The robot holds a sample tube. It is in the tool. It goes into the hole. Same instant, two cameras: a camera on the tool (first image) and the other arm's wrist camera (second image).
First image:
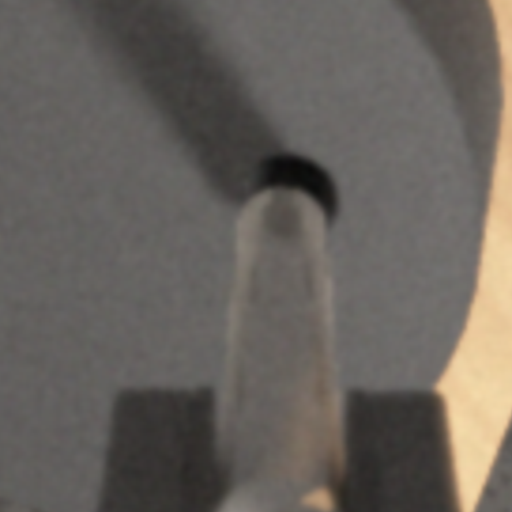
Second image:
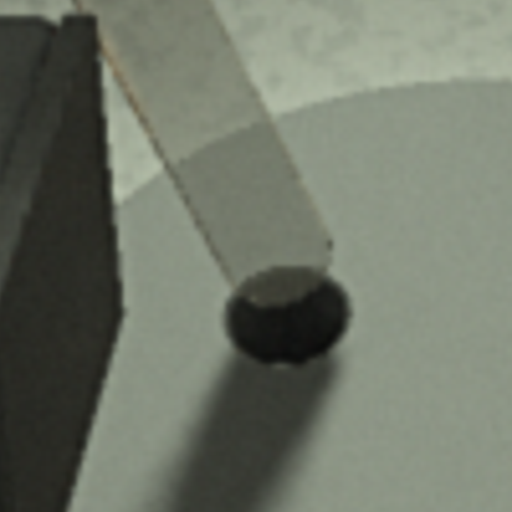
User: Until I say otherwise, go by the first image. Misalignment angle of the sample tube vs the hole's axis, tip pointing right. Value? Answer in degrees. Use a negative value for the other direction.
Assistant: -5

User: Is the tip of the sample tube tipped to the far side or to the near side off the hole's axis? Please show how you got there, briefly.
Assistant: If it were straight, the sample tube would be seen about 28° from end-on
It's seen about 16° from end-on
Its tail end leans 28 - 16 = 12° to the near side, so its tip points to the far side
Answer: far side

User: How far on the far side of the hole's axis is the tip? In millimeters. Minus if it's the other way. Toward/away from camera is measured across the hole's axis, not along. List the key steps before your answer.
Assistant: The first image: tip at [281, 229], hole at [289, 199]
The second image: tip at [282, 265], hole at [287, 315]
Let g be the gap along the axis, d the offset away from the first image's camera, and s the offset to the right in the first image
s ≈ 0.2 mm
In the first image it looks 2.8 mm out along the axis: 0.46 g + 0.89 d = 2.8
In the second image it looks 3.8 mm out along the axis: 0.61 g + 0.14 d + 0.78 s = 3.8
Solving: g = 6.0 mm, d = 0.1 mm
Answer: 0.1

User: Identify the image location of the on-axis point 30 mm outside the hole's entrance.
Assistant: [234, 362]

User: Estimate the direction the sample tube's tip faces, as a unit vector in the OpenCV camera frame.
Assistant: [0.01, -0.38, 0.93]

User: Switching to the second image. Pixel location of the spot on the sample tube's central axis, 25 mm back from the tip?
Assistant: [165, 44]

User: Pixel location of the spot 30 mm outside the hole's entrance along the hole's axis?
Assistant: [251, 49]

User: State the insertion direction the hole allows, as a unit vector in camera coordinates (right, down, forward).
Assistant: [-0.01, 0.66, 0.76]

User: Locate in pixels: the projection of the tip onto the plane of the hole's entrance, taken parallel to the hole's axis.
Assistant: [289, 313]

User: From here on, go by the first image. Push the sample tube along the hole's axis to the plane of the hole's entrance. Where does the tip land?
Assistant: [291, 201]
